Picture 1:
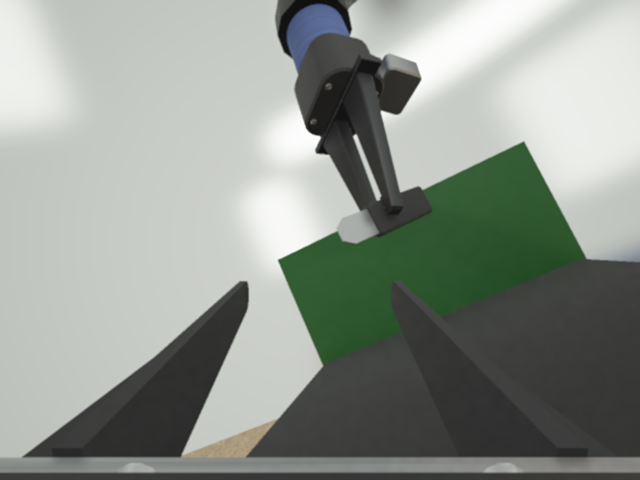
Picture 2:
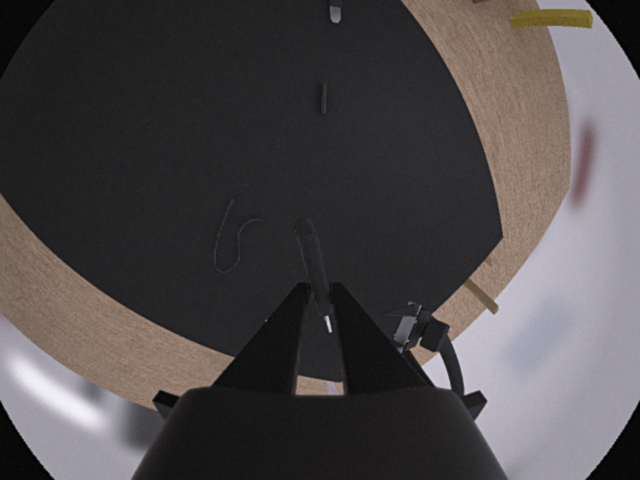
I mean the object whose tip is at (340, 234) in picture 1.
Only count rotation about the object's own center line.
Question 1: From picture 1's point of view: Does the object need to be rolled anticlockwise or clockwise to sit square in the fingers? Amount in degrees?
Anticlockwise, 16 deg
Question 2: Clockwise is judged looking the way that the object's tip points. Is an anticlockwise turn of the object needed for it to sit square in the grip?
No
